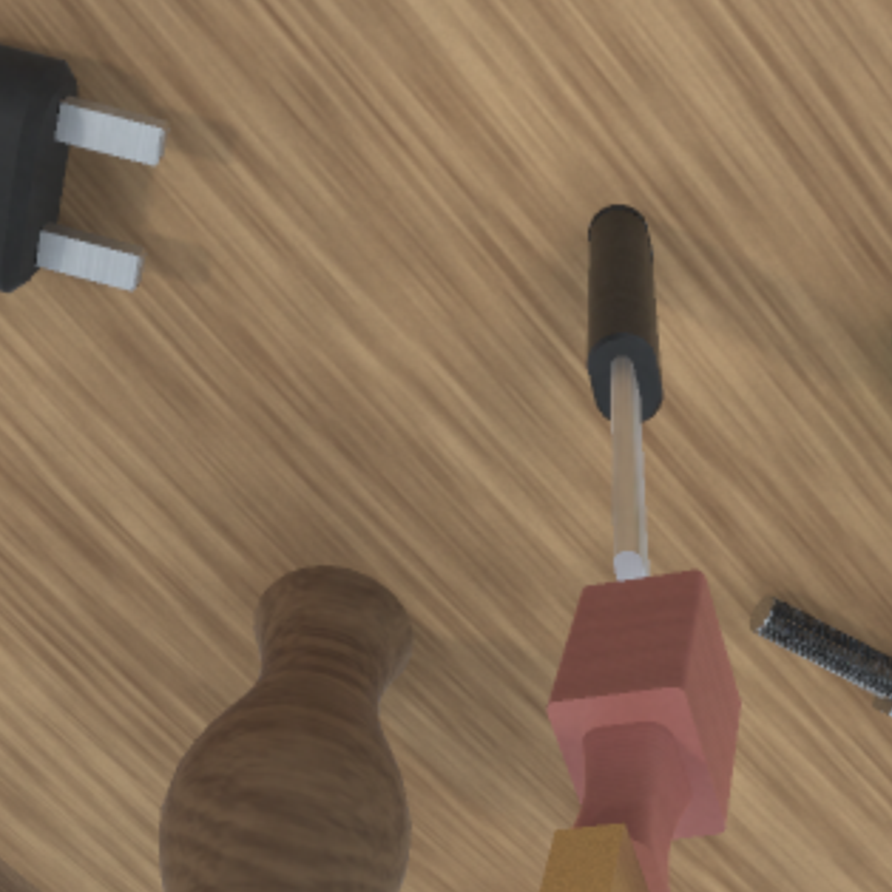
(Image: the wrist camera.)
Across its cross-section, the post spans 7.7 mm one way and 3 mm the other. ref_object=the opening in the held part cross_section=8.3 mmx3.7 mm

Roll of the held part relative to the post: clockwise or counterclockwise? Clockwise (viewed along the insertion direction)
Counterclockwise
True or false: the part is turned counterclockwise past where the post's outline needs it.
True
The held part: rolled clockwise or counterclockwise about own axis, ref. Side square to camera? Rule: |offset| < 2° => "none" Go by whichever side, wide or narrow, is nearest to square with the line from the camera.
Counterclockwise
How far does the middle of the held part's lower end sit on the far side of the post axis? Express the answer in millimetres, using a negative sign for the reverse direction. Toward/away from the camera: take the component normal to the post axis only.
-0.3
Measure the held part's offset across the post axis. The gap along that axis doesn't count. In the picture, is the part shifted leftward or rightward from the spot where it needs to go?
It's shifted rightward.
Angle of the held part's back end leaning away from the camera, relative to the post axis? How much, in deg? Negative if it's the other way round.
-1
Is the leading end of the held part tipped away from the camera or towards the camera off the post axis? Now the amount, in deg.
Away, 1°
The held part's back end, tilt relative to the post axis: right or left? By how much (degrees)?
Left, 9°
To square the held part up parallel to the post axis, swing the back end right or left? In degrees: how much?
Right, 9°
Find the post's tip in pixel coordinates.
(632, 580)
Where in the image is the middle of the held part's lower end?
(662, 647)
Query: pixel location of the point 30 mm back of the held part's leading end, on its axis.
(621, 850)
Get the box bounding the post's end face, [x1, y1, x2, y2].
[613, 550, 650, 609]
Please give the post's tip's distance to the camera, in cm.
16.5 cm
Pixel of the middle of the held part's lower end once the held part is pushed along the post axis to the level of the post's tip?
(658, 577)
